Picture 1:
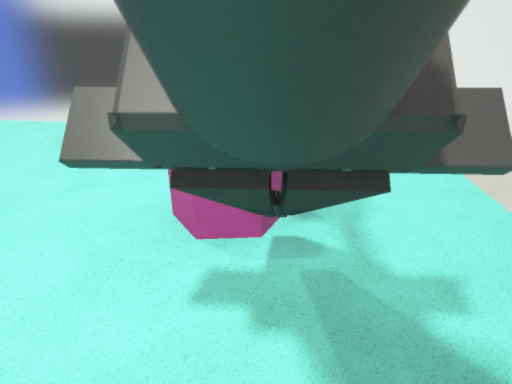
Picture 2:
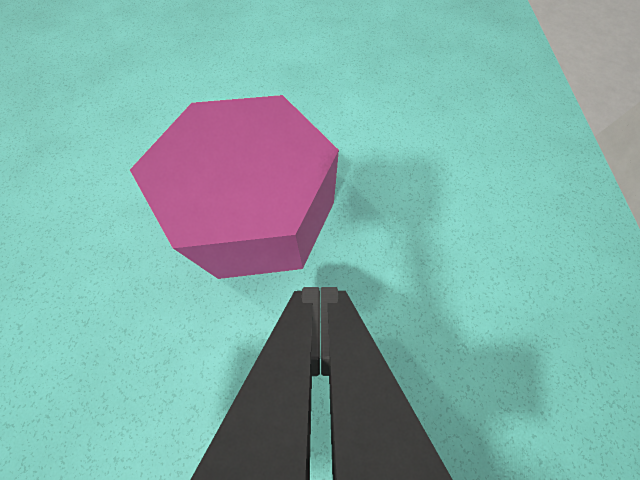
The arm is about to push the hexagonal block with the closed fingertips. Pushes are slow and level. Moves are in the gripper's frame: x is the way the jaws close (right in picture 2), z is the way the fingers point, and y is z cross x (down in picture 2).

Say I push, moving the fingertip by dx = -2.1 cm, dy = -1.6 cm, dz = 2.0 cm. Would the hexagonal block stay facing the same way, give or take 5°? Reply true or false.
true

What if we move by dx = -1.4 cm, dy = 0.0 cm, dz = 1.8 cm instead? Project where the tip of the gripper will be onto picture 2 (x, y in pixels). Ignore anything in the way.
(288, 268)

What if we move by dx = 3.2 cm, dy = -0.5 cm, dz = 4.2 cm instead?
(381, 234)

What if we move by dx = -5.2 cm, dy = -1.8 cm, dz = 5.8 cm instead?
(225, 200)

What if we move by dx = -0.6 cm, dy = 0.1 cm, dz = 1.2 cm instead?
(306, 277)
